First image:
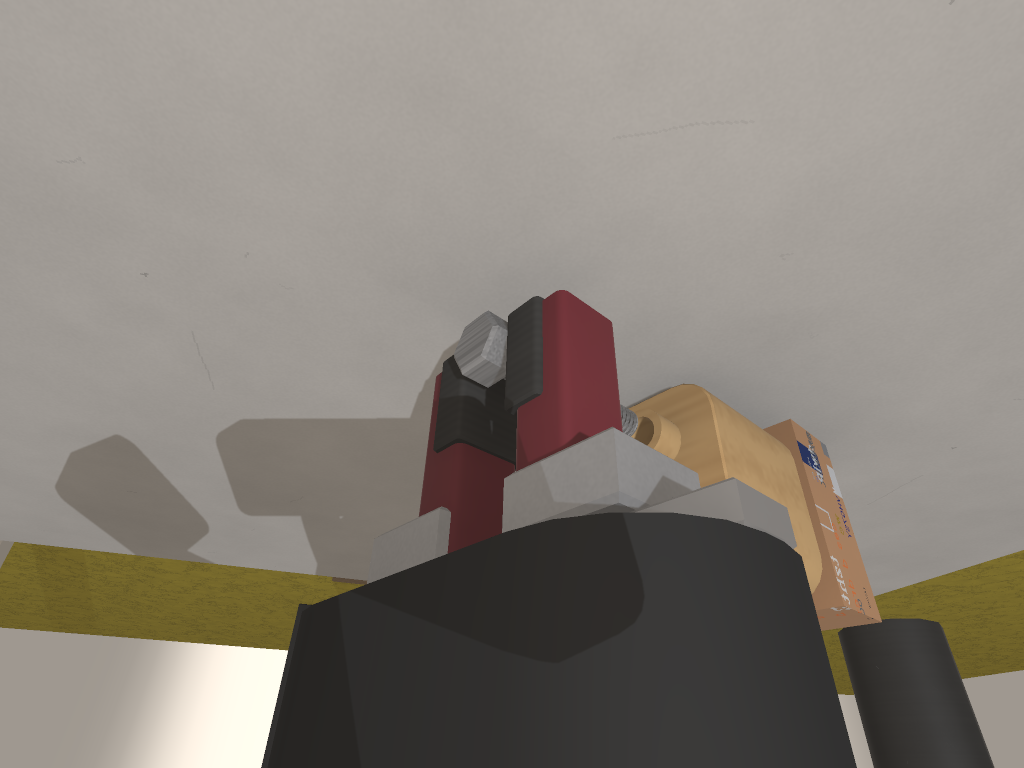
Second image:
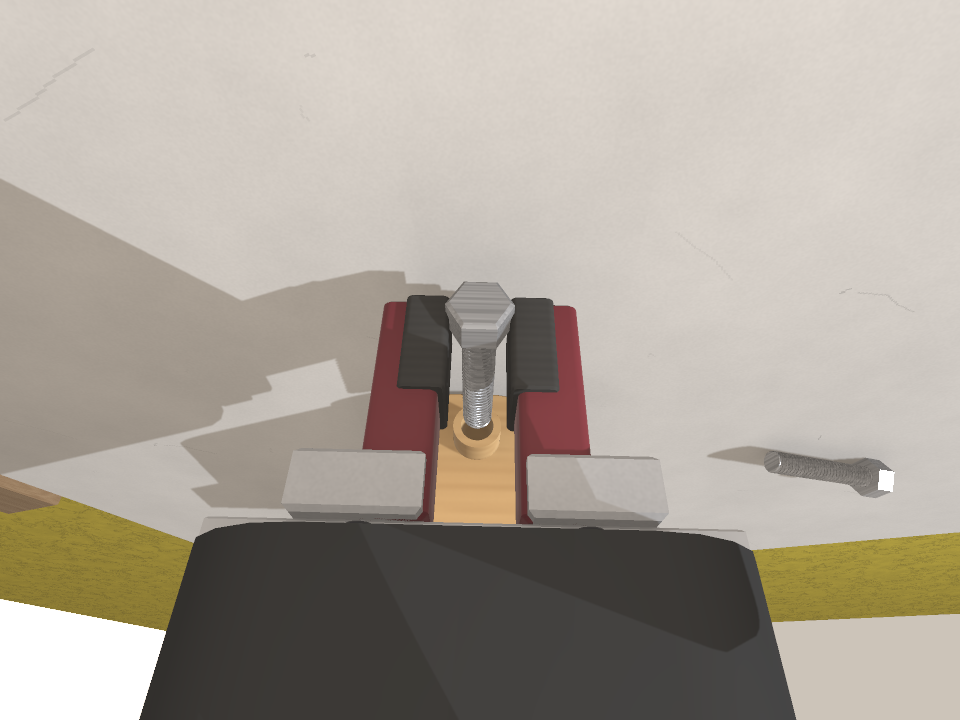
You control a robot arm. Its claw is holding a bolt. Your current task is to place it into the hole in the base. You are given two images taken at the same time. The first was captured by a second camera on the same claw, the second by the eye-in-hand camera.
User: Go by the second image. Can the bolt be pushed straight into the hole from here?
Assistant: Yes. It's lined up and straight, so push it straight in.
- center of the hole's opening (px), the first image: [639, 433]
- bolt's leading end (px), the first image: [626, 426]
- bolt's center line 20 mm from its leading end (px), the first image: [570, 395]
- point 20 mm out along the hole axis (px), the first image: [585, 403]
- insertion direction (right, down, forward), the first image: [0.74, 0.40, 0.54]
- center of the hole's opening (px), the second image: [477, 425]
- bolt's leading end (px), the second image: [477, 416]
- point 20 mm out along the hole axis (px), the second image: [478, 388]
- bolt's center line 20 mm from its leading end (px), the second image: [478, 377]
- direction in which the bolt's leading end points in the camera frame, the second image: [-0.01, 0.57, 0.82]
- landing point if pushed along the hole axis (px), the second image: [477, 424]
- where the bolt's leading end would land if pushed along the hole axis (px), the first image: [639, 433]
